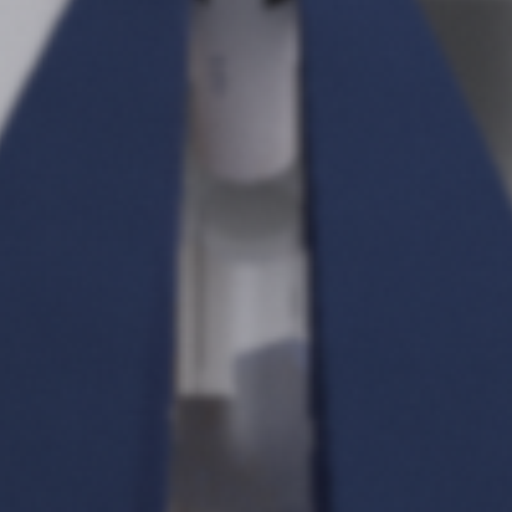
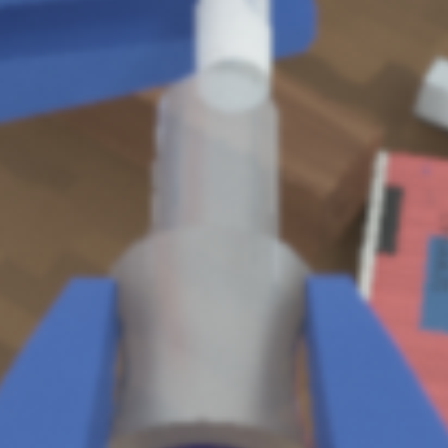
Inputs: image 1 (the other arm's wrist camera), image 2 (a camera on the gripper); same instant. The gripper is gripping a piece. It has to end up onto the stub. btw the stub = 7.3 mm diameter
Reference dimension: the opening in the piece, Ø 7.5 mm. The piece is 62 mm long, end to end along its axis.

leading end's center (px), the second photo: (217, 111)
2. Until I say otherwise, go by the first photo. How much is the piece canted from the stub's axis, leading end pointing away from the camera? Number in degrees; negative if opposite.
1
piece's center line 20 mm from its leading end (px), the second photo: (212, 276)
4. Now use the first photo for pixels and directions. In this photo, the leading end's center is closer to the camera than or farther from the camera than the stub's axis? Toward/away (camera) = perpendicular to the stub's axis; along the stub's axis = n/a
closer
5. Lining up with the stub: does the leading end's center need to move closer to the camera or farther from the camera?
farther
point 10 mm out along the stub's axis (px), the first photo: (245, 255)
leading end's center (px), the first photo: (249, 208)
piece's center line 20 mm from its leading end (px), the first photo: (244, 408)
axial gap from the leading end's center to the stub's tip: 4.1 mm
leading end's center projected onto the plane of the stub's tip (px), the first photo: (249, 163)
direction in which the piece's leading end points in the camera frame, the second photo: [0.02, -0.82, 0.57]
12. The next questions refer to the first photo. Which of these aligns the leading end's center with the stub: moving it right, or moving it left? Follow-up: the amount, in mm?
0.3 mm left
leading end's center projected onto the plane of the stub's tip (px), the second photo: (217, 82)
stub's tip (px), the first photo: (244, 149)
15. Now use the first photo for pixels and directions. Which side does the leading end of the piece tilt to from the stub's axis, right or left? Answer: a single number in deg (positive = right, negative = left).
1
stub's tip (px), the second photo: (233, 85)
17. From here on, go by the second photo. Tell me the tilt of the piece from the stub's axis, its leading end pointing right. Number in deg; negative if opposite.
1
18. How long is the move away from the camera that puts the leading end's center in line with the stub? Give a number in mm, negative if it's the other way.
0.3
